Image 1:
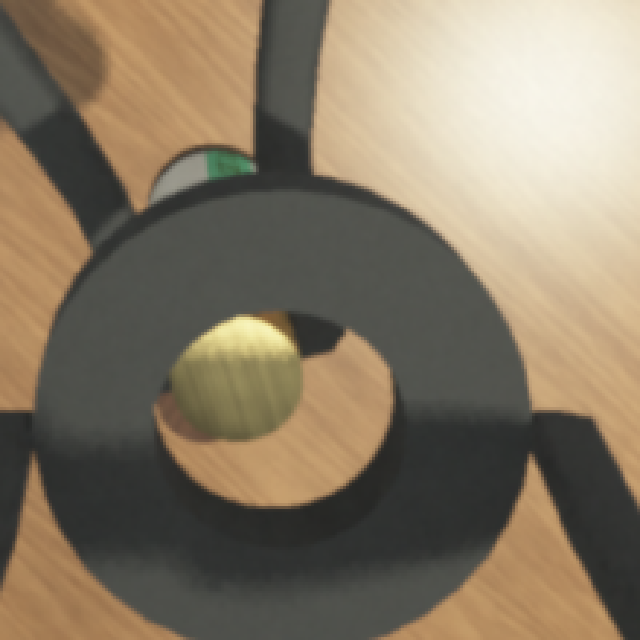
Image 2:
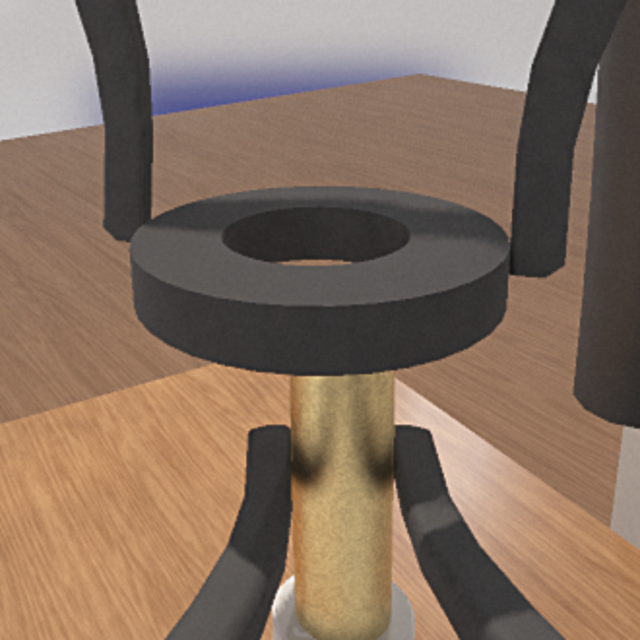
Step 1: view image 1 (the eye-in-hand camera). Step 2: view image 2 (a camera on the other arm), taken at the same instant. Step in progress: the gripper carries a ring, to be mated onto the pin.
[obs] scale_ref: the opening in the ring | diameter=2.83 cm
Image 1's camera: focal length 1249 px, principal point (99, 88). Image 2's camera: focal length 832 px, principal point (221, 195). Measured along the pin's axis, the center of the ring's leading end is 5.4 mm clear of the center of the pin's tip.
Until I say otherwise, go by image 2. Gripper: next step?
It's lined up and straight, so slide it straight on.
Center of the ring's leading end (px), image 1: (272, 397)
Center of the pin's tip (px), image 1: (236, 380)
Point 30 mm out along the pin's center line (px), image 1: (253, 500)
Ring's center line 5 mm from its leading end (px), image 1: (276, 415)
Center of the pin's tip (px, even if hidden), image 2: (341, 325)
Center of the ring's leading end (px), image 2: (315, 291)
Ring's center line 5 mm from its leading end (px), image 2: (315, 260)
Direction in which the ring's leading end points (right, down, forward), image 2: [0.04, 0.96, 0.26]
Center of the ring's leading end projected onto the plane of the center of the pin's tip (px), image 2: (316, 323)
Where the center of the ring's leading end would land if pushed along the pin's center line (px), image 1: (269, 379)
